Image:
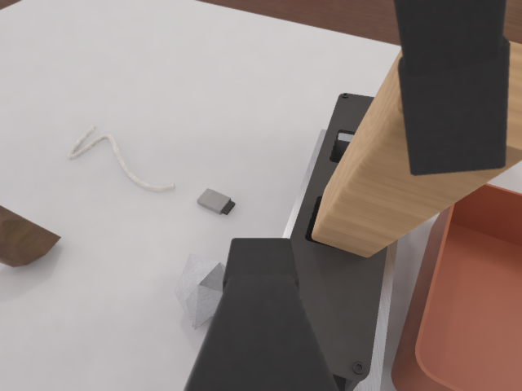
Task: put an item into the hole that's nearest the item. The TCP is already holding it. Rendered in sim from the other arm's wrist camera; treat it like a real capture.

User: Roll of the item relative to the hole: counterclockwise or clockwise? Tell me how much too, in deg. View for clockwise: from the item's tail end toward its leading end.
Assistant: 1 degree counterclockwise
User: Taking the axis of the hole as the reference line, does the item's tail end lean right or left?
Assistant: right
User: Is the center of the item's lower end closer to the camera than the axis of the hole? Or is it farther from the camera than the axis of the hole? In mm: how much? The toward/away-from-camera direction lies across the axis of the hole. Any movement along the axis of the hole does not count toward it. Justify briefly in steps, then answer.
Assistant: Leading end at (347, 221), hole at (339, 223)
Gap along the axis ≈ 7.9 mm
Pushed straight in, it lands at (345, 228)
Its miss has a component of 3.6 px closer to the camera
Scale that way ≈ 1.28 px/mm
Offset = 3.6 / 1.28 = 2.8 mm
Answer: 2.8 mm closer
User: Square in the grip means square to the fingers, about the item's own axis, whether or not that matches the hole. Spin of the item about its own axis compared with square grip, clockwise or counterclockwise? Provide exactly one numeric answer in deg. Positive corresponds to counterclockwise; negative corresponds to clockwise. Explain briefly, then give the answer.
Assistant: Across its leading end, its midline runs from (318, 211) to (376, 230)
Square in the fingers, that would run from (319, 209) to (375, 233)
So it's rolled about 5° counterclockwise
Answer: 5
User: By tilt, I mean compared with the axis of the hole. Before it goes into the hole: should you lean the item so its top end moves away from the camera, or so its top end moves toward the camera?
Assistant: away
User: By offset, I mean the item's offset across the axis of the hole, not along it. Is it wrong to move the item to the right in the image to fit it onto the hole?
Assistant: Yes
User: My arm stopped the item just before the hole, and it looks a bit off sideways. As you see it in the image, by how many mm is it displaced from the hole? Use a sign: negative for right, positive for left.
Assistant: -3.9 mm
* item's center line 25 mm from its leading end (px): (359, 207)
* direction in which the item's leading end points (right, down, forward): [-0.04, 0.38, 0.93]
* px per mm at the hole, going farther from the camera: 1.3
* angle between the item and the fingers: 42 degrees
